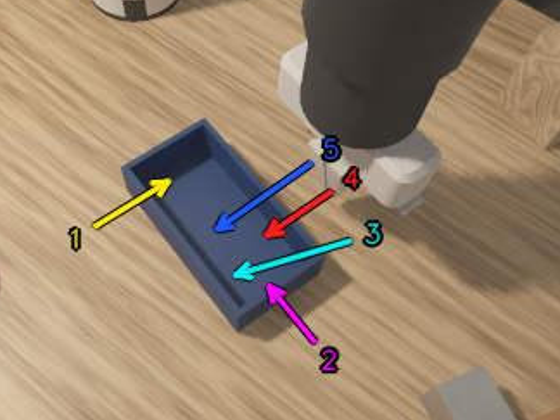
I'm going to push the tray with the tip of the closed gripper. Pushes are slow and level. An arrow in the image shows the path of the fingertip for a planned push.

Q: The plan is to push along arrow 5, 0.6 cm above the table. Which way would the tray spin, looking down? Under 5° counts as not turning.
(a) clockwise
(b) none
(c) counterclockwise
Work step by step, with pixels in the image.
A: The push goes from (310, 163) to (217, 229).
In the image, it goes mostly left.
The center of mass is at (220, 223).
The push's line passes through the center of mass.
Pushing left, through the center of mass, slides it with almost no turn.
Answer: b
